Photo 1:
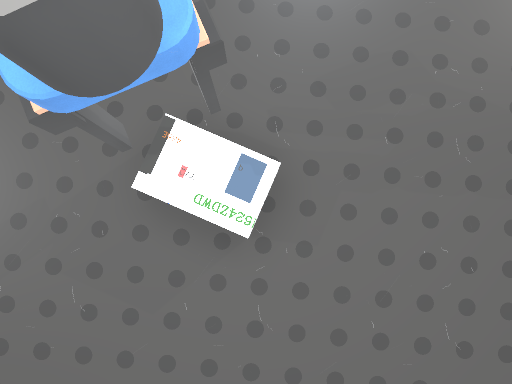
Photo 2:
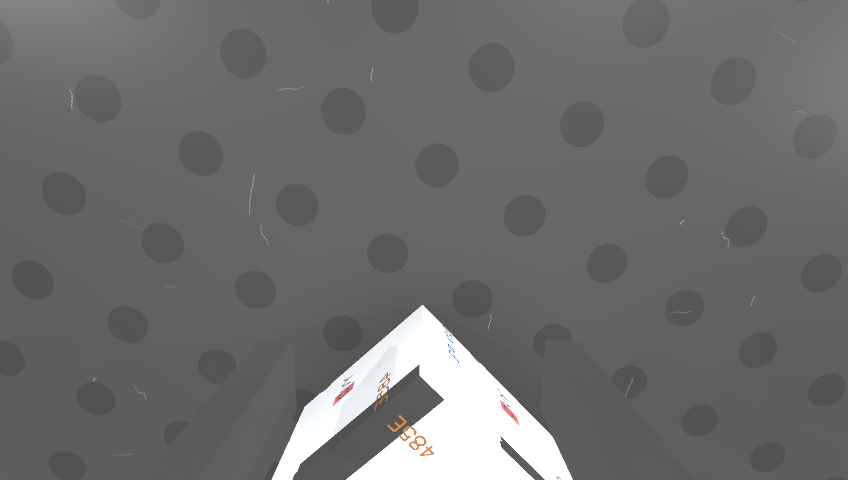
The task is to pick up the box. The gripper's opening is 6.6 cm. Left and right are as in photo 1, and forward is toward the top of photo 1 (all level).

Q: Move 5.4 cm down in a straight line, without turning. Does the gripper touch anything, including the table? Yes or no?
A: Yes
